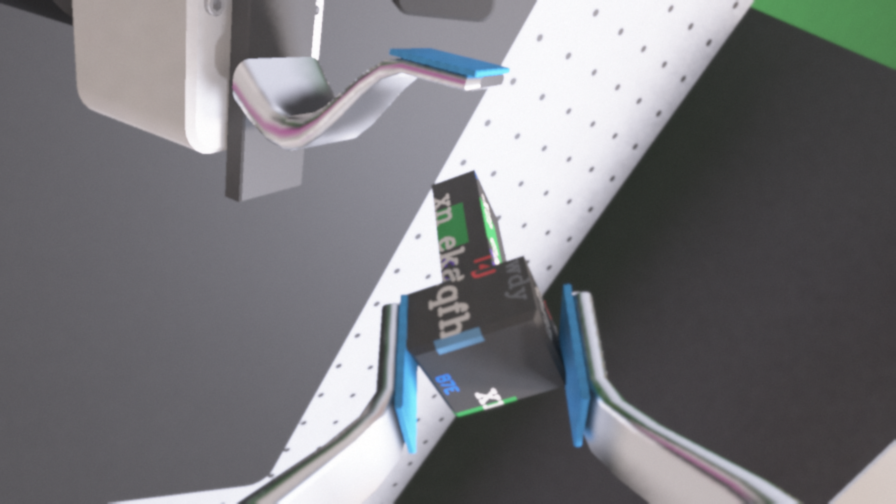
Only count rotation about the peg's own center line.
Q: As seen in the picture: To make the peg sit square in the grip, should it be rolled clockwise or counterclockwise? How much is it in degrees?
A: clockwise, 16.7°
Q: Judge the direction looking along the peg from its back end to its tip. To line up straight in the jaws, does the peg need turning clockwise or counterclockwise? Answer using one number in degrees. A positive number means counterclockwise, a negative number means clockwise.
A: -16.7
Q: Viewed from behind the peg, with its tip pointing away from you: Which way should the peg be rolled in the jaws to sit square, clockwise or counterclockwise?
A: clockwise
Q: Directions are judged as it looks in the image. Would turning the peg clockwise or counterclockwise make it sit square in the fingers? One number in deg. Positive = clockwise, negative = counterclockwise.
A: 16.7
